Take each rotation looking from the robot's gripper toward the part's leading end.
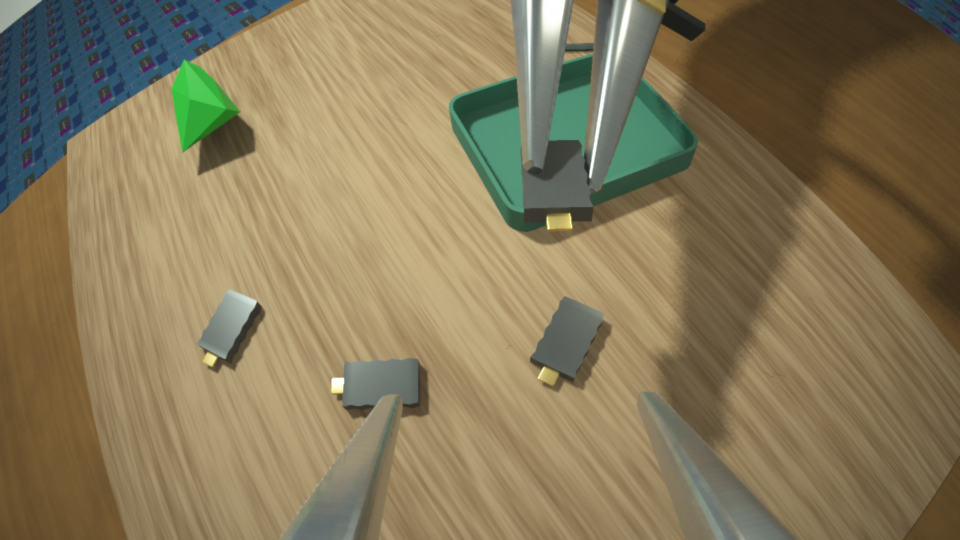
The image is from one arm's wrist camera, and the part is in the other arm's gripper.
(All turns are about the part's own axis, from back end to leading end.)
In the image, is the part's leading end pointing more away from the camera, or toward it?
toward
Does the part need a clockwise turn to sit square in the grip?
no
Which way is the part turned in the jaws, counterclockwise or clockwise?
clockwise
